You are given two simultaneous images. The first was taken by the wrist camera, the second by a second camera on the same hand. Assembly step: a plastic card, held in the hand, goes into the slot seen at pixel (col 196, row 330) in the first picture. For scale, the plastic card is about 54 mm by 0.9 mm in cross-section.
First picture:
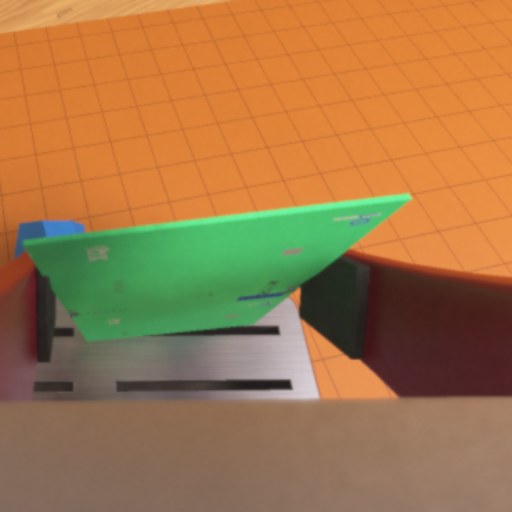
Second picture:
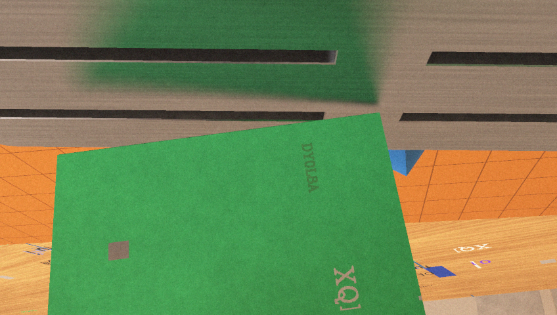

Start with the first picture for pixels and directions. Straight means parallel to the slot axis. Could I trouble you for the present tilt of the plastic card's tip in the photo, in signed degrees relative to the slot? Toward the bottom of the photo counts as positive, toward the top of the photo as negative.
+3°

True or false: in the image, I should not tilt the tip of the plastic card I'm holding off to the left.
False

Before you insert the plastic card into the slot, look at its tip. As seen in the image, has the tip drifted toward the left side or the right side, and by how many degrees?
The right side, 7 degrees

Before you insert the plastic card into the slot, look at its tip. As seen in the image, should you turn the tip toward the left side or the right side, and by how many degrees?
The left side, 7 degrees

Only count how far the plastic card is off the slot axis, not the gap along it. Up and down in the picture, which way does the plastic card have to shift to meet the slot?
Up

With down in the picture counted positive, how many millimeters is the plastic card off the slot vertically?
0.8 mm

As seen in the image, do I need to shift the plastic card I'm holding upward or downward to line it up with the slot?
upward

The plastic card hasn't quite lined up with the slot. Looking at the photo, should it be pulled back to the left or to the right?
It should be pulled back to the right.

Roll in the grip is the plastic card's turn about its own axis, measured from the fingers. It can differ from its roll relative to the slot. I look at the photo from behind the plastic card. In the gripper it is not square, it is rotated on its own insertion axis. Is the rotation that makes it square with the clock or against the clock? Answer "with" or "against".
with

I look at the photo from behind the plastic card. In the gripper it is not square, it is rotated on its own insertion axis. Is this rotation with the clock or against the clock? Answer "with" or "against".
against

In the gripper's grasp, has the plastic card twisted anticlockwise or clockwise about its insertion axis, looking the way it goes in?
Anticlockwise

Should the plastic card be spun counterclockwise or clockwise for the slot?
Clockwise

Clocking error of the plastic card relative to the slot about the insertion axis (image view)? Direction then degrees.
CCW 4 deg

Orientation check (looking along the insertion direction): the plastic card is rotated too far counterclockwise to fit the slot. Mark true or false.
True
